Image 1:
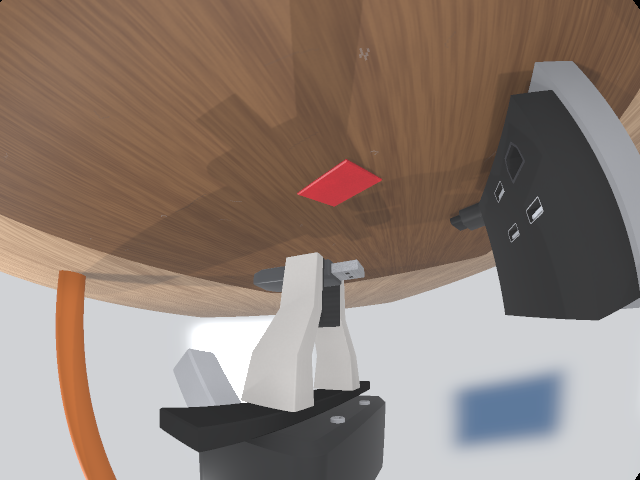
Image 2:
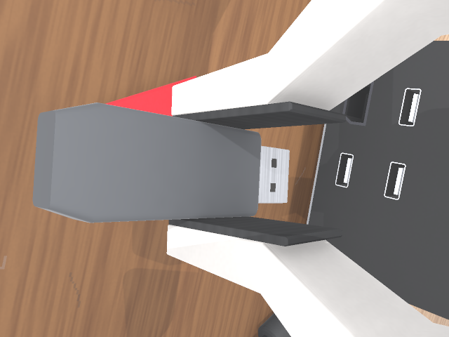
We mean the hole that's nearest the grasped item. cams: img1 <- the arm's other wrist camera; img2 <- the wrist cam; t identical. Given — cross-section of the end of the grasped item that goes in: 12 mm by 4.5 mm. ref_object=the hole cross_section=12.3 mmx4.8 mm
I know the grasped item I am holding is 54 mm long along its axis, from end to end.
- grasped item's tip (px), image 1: (361, 268)
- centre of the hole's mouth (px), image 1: (513, 233)
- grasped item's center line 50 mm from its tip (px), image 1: (267, 281)
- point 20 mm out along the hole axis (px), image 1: (473, 243)
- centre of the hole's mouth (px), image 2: (394, 180)
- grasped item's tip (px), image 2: (281, 176)
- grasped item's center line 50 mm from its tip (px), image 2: (70, 161)
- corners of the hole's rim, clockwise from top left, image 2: (391, 162), (405, 164), (398, 199), (384, 196)
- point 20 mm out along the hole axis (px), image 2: (371, 180)
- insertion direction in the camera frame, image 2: [0.68, 0.02, 0.74]
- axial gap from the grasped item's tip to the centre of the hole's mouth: 70.5 mm
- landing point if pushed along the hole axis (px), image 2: (395, 177)
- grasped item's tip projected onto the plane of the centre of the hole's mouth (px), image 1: (514, 232)

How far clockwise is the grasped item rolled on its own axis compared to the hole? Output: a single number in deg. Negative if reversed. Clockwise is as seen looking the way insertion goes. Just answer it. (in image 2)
-9.9

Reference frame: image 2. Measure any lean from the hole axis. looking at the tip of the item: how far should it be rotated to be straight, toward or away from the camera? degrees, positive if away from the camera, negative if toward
+1.9°

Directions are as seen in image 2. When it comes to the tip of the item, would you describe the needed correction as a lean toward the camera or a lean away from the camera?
Away

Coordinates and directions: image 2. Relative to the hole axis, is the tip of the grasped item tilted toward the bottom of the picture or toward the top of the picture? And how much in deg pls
down, 2.2°

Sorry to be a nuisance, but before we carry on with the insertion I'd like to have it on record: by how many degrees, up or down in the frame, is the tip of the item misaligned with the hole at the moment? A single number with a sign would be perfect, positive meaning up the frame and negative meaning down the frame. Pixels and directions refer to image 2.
-2.2°

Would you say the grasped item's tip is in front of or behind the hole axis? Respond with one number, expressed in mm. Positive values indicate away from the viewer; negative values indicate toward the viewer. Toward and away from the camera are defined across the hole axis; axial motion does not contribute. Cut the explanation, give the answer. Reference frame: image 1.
-1.3

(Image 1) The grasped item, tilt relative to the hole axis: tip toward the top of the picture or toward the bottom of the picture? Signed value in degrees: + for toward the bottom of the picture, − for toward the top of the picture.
2.6

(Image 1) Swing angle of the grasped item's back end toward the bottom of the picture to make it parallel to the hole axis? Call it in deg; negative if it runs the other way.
2.6

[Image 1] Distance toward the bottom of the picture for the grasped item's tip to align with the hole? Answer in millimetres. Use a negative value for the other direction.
0.2
